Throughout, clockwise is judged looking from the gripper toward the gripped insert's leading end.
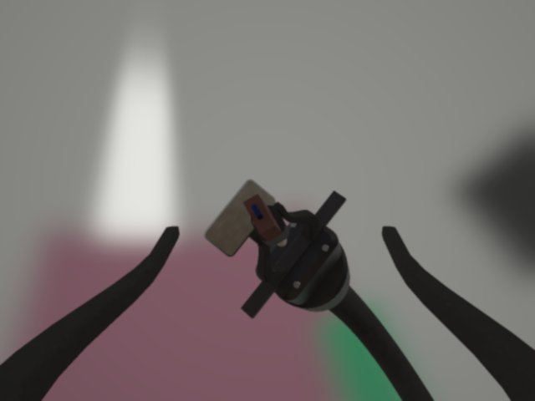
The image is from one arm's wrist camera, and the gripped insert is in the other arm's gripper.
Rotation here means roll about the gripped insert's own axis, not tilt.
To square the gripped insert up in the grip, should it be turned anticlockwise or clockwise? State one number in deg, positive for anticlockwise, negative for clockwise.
-22
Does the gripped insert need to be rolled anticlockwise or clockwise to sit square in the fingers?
clockwise
